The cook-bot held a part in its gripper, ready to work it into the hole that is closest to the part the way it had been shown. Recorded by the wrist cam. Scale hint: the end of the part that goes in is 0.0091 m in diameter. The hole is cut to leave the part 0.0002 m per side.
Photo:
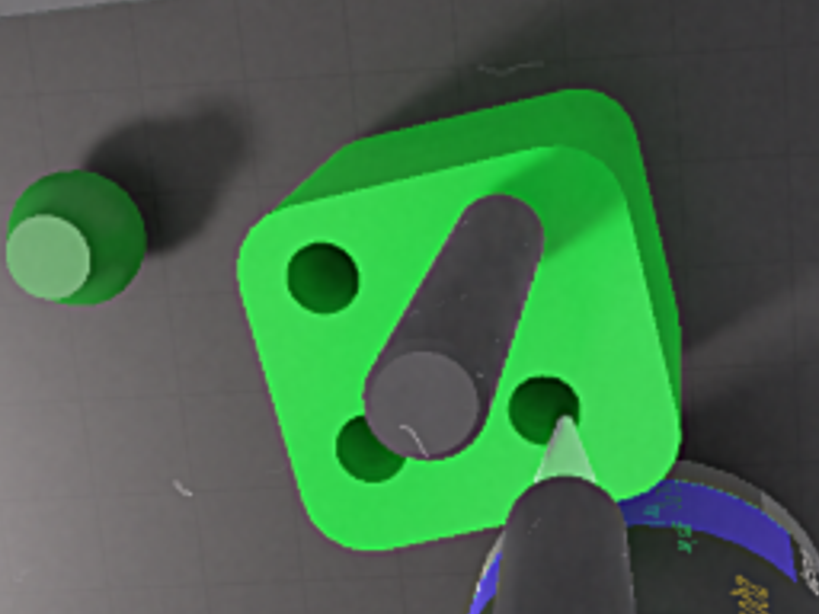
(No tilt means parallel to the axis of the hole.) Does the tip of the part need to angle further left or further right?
Further right
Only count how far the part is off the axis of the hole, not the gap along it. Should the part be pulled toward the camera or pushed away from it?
pushed
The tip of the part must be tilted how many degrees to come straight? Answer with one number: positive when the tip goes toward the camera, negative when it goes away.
+6°
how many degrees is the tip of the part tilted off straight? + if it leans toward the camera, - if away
-6°
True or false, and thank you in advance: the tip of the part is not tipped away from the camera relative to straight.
False
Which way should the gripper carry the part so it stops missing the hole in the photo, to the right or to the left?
It should carry it to the left.
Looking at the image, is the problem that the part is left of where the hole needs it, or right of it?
It's right of it.
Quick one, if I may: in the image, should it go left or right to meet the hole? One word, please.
left
